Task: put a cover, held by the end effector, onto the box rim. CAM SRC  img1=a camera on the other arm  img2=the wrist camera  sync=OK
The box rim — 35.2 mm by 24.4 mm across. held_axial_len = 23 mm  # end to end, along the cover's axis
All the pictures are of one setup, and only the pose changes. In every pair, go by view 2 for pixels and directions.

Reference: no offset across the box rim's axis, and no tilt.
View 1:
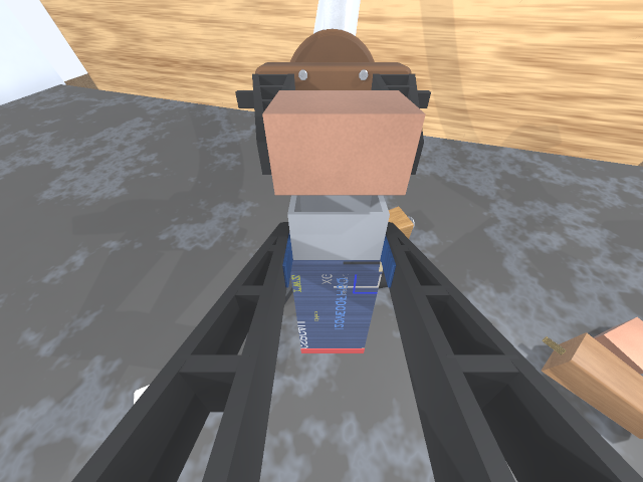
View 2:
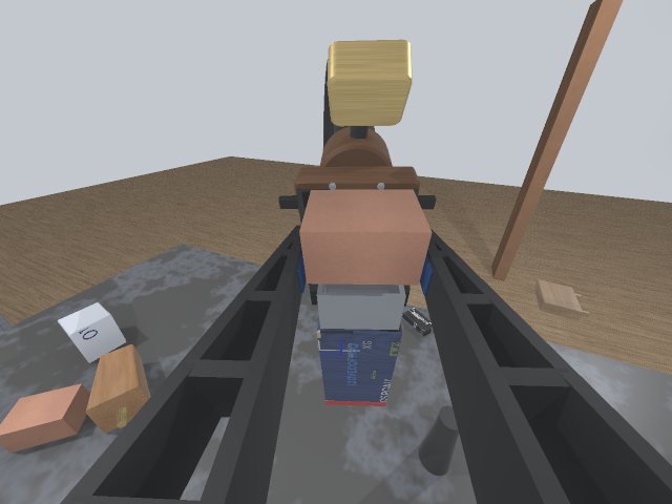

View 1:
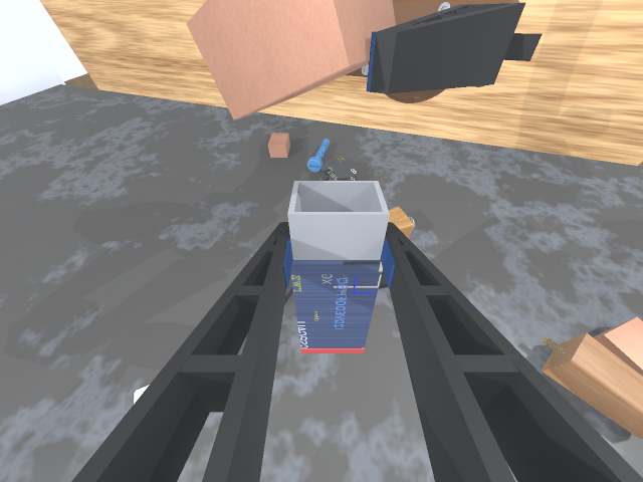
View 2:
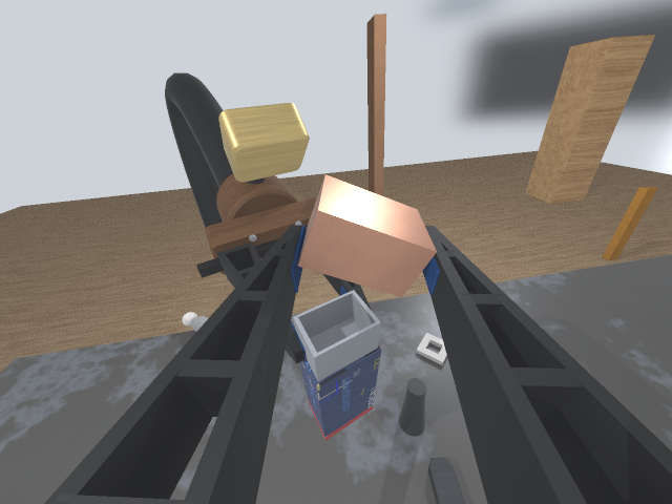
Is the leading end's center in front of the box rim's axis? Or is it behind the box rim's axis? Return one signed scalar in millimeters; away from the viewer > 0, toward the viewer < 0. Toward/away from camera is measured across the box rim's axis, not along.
+4.3
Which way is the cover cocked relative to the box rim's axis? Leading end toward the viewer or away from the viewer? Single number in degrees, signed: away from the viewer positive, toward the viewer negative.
-1.6
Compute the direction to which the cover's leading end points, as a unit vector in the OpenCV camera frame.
[-0.35, 0.74, 0.57]

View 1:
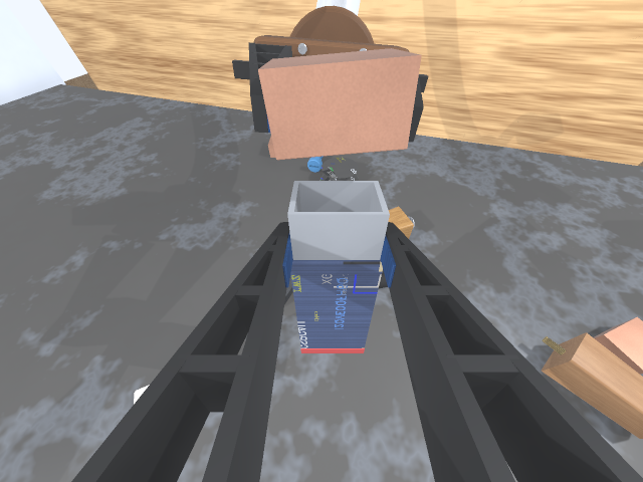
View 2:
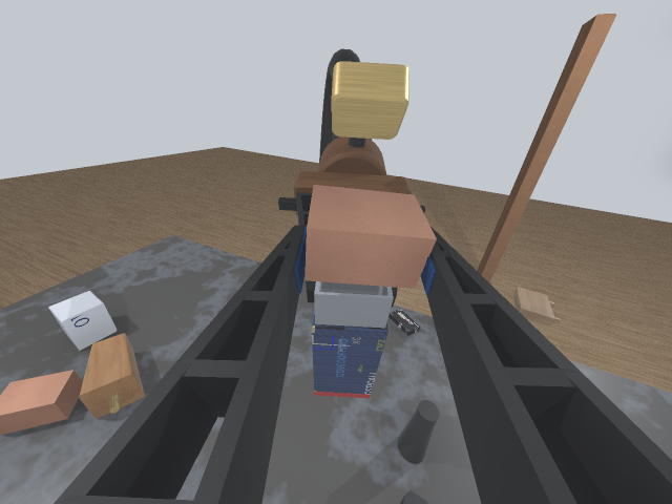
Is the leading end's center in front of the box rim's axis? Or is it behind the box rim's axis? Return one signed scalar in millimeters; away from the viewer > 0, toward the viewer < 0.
-7.8
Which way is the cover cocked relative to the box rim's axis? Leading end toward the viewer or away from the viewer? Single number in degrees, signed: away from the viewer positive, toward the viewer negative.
0.0
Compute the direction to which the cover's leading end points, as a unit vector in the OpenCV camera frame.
[-0.11, 0.76, 0.64]
